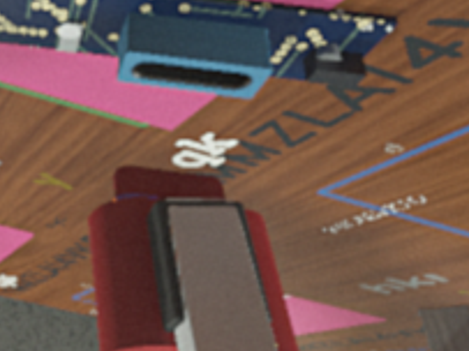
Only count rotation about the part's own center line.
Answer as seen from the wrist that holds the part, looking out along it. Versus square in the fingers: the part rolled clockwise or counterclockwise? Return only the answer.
clockwise
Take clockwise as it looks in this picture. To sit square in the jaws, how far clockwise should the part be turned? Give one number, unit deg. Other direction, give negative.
-13
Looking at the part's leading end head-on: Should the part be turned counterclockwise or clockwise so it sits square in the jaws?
clockwise
